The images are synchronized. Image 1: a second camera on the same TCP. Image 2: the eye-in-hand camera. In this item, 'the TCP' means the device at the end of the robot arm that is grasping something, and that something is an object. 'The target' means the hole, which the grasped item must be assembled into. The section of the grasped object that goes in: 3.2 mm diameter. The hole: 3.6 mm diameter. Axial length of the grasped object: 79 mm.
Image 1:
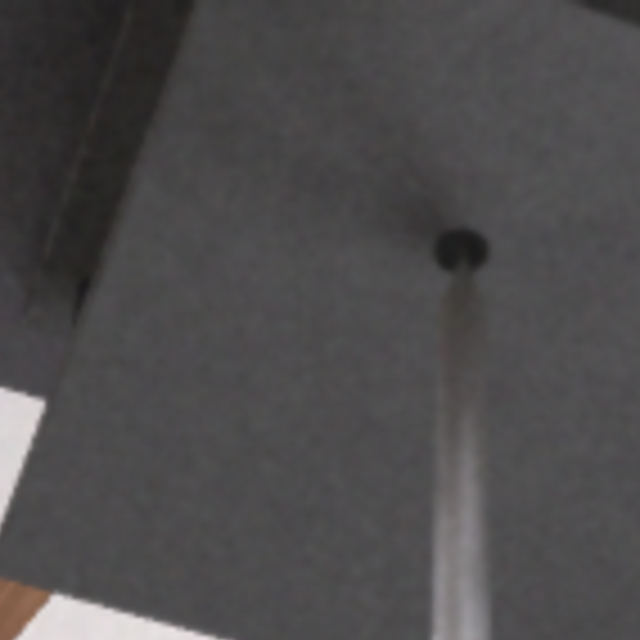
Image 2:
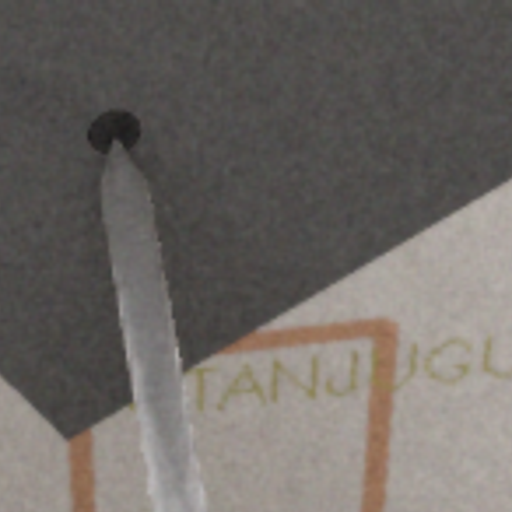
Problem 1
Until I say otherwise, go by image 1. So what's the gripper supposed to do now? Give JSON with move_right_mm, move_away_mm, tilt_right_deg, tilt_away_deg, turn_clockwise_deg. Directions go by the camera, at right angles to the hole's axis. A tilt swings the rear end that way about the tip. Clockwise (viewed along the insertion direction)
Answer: {"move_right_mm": -0.1, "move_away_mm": 0.0, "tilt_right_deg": 0, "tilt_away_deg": 0, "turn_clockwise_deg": 0}
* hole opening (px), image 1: (461, 251)
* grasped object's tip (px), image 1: (462, 262)
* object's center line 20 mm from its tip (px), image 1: (462, 481)
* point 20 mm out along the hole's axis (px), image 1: (460, 469)
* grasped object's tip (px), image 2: (115, 141)
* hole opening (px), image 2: (114, 132)
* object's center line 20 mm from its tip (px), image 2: (151, 348)
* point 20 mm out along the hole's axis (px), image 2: (150, 339)
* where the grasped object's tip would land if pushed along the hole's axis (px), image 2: (113, 131)
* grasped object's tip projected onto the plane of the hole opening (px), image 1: (463, 252)

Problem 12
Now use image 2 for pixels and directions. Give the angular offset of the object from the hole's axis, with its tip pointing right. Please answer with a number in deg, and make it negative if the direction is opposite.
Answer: 0.0
